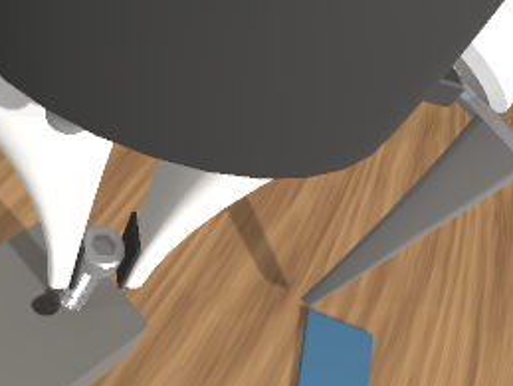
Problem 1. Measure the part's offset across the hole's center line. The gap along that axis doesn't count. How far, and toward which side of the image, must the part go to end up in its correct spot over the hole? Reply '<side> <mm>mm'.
left 8.0mm
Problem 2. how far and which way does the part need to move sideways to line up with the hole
8.0 mm left
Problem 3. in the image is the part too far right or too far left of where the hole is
too far right
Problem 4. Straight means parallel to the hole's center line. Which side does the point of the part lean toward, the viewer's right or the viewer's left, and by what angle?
The viewer's left, 8°
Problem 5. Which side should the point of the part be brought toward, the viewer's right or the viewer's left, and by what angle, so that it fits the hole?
The viewer's right, 8°
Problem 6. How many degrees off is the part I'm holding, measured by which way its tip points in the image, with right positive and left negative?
-8°
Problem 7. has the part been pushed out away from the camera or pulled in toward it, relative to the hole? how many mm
pushed out away from the camera, 1.7 mm
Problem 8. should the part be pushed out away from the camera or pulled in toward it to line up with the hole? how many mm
pulled in toward the camera, 1.7 mm
